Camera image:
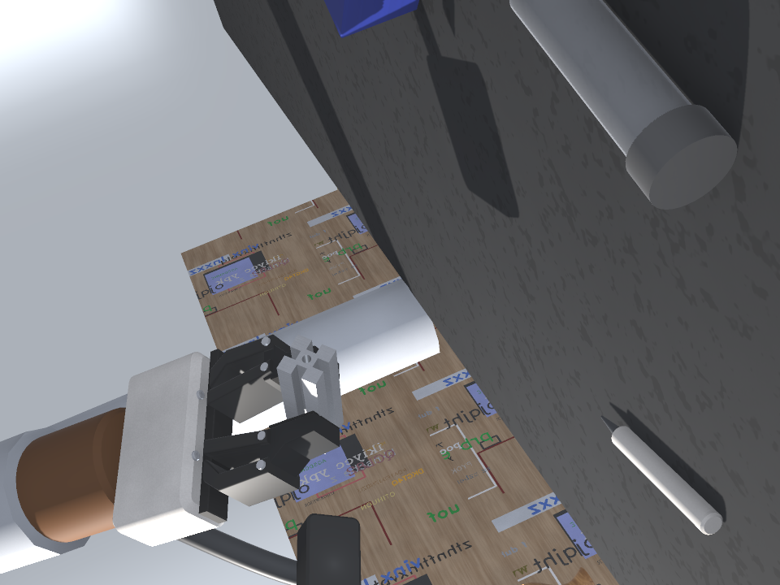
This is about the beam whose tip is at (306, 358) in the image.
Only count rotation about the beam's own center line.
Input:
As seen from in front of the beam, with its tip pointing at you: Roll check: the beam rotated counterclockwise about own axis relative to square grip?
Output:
No
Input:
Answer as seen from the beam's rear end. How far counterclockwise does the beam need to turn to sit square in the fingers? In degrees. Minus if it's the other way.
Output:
-28
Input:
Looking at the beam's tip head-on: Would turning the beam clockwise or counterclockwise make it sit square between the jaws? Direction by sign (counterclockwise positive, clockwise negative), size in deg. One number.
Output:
28
